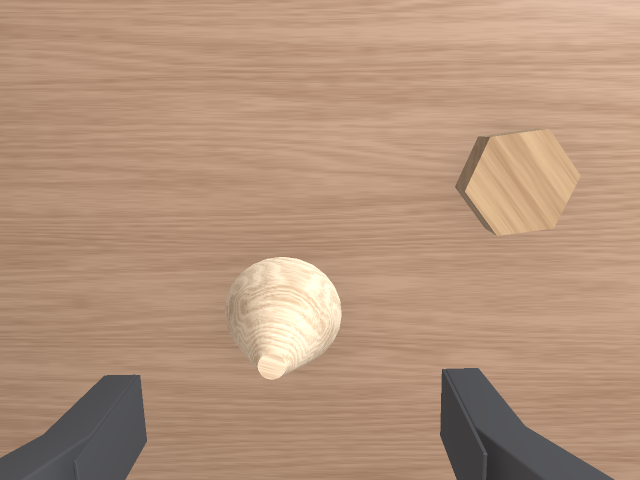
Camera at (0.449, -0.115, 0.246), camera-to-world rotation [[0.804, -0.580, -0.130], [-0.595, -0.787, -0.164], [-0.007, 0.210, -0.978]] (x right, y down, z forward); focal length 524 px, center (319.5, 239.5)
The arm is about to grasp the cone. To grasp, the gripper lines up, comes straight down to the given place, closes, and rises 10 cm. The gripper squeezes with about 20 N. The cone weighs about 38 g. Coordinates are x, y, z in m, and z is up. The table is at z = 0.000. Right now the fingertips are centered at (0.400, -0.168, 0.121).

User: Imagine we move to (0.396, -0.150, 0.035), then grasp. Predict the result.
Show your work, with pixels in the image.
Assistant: Open fingertips: (177, 274) and (364, 270)
Their height above the table: 0.035 m
Way in: clear.
Between the pads: nothing. They close 0.007 m to the side of it.
Answer: The fingers miss it, and close on air.
